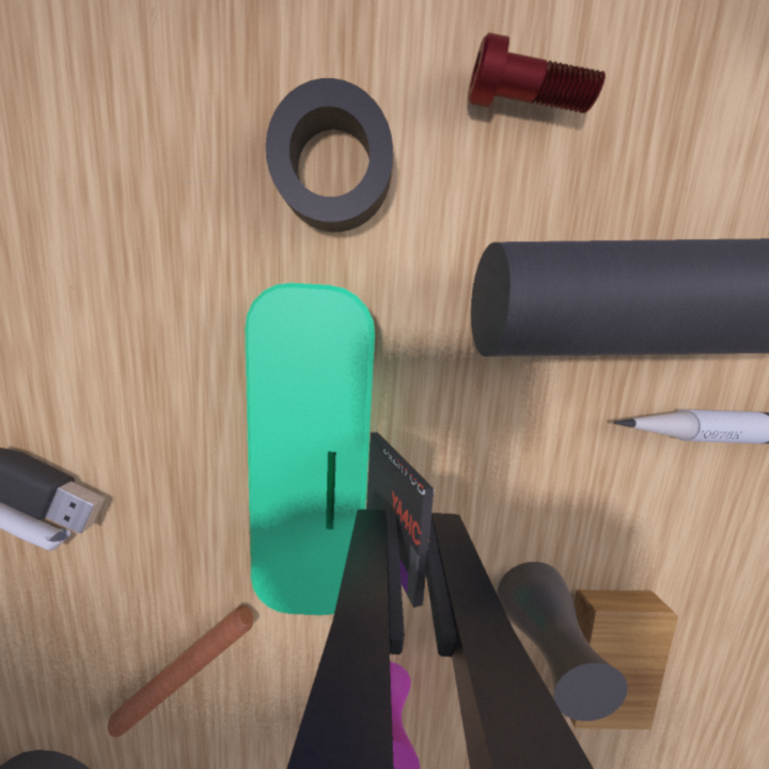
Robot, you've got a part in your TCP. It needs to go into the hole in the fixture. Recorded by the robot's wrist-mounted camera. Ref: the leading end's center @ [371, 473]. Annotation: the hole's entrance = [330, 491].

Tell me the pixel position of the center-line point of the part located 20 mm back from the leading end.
[398, 513]

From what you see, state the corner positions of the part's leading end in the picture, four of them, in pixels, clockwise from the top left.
[370, 431], [377, 431], [372, 512], [365, 513]

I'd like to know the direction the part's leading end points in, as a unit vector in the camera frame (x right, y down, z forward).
[-0.31, -0.18, 0.93]

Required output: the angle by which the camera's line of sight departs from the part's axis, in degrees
31

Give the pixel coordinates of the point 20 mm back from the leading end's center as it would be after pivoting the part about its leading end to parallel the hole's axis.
[370, 515]

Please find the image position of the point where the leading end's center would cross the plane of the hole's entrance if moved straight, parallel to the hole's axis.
[371, 470]

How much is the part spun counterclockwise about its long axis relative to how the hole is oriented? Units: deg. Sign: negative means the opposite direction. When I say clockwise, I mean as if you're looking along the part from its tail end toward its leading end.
0

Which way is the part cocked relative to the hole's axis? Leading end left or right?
Left

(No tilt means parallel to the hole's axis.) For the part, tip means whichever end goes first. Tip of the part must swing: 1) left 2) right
2

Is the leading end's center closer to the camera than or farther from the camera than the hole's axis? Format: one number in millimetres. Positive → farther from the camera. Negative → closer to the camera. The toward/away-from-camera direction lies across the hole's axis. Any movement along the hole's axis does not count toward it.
-8.3

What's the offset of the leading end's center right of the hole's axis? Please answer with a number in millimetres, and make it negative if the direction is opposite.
10.5
